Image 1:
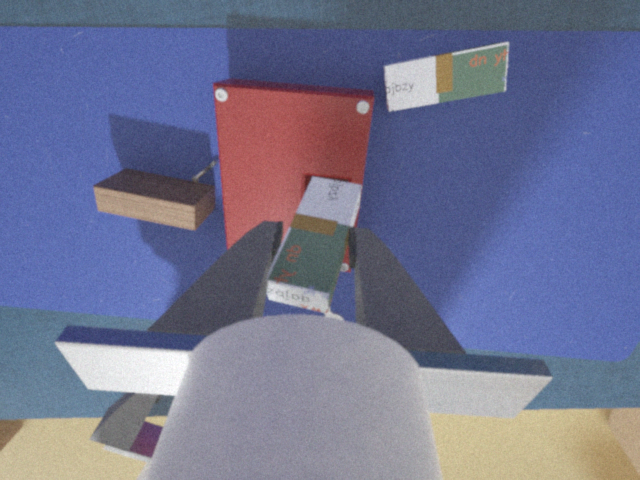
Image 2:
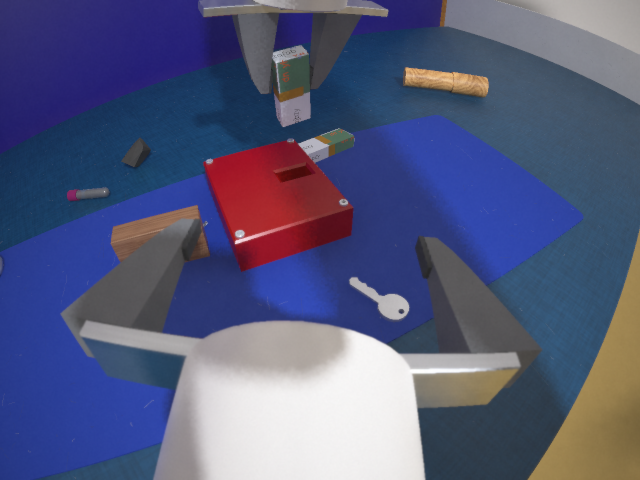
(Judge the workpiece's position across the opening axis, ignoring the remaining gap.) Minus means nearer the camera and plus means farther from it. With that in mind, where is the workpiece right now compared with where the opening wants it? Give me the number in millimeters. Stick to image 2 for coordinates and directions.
+18.6 mm
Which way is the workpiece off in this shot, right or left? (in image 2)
It's off to the right.
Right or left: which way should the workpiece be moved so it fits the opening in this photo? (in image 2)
left
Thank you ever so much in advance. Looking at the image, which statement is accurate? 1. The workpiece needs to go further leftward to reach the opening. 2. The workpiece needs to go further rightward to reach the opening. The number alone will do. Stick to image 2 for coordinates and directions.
1
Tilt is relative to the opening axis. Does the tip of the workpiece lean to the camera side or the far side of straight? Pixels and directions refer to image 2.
It leans to the far side, by 20°.
